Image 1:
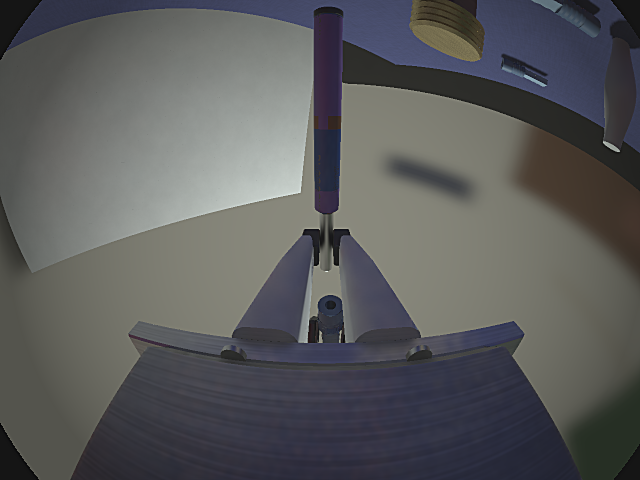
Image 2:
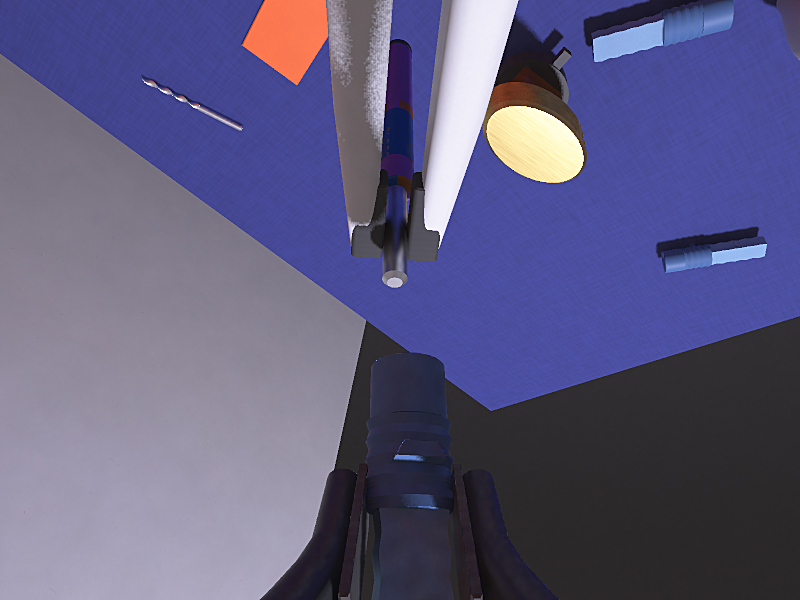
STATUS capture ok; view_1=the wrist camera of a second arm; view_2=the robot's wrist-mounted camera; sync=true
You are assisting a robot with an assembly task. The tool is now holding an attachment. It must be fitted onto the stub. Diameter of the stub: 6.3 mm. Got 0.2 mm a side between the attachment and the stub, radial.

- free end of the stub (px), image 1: (326, 269)
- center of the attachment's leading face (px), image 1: (330, 305)
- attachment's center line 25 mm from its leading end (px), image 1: (330, 324)
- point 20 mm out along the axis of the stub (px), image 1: (325, 294)
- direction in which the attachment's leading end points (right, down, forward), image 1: [-0.02, -0.75, -0.66]
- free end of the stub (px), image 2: (394, 282)
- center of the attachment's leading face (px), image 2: (407, 367)
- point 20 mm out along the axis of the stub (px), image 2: (393, 350)
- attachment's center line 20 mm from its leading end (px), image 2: (409, 464)
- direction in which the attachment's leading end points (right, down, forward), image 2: [-0.01, -0.85, 0.52]
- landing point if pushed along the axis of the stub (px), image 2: (407, 275)
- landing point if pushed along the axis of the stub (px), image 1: (331, 272)
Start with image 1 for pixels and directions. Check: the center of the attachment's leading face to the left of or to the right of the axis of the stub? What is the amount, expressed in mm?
2.8 mm right
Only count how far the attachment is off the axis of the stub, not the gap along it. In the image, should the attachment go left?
Yes
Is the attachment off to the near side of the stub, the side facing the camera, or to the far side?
near
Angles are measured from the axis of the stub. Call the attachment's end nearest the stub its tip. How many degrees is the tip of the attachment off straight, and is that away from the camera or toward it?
7°, toward the camera
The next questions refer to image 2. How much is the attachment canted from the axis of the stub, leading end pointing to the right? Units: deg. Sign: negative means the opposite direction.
-1
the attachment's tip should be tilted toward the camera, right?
no
